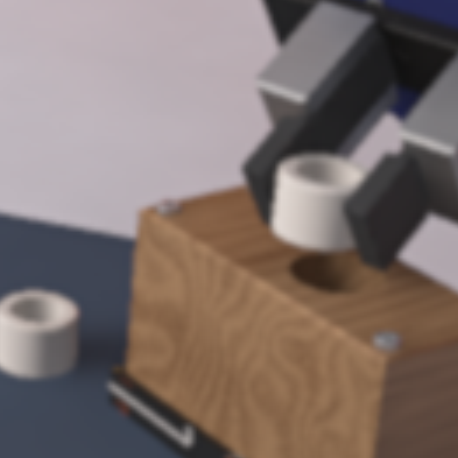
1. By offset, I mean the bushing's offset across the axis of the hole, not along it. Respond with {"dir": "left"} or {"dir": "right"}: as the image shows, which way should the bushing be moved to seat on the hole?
{"dir": "right"}
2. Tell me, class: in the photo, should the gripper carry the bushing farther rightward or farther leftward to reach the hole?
It should carry it farther rightward.
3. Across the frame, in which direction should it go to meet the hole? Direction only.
right
